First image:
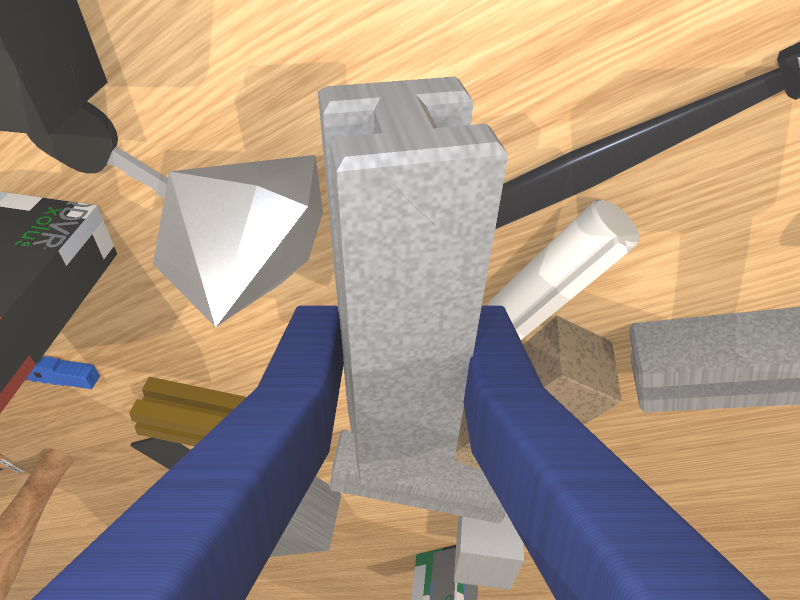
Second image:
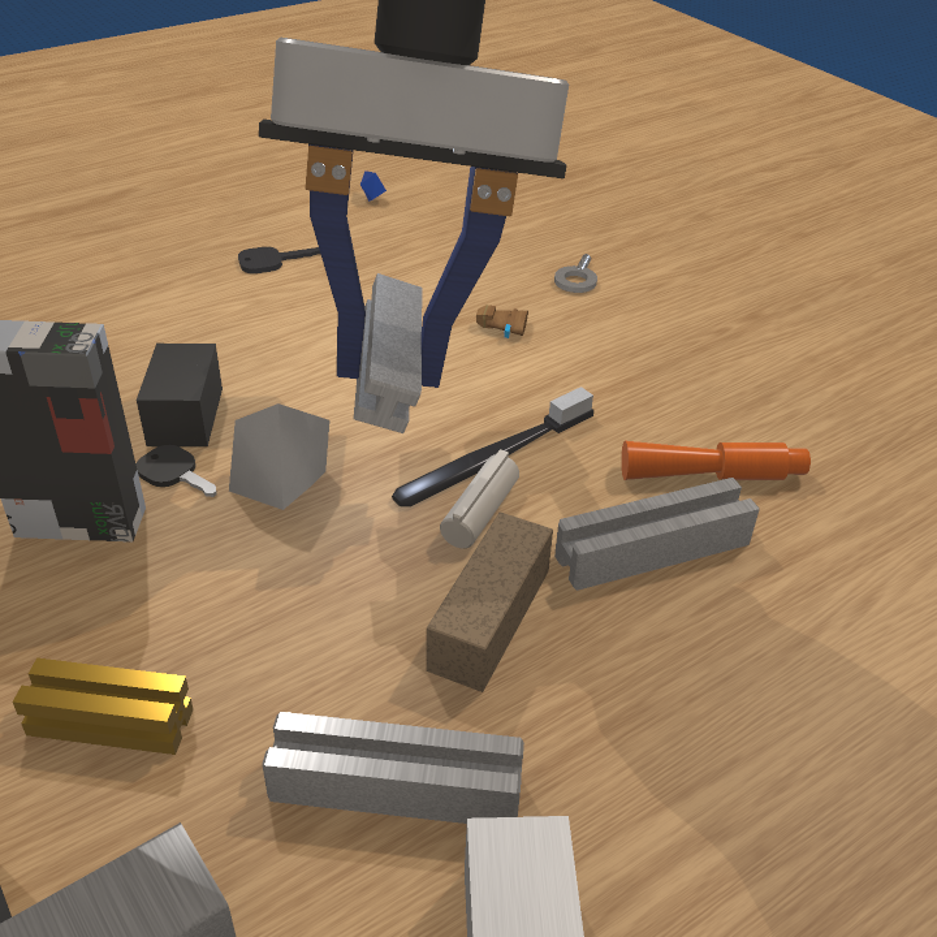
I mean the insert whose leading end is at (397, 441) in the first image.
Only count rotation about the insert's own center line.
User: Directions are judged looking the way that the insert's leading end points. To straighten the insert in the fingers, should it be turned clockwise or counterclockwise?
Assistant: clockwise
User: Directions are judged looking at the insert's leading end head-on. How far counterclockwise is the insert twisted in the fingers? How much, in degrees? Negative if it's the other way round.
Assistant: -12.0
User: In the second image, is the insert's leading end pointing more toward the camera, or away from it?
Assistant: toward
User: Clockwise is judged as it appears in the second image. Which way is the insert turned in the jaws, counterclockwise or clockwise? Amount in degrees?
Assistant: 12.0° clockwise
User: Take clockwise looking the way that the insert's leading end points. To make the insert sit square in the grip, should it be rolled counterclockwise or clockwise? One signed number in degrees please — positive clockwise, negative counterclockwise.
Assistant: +12.0
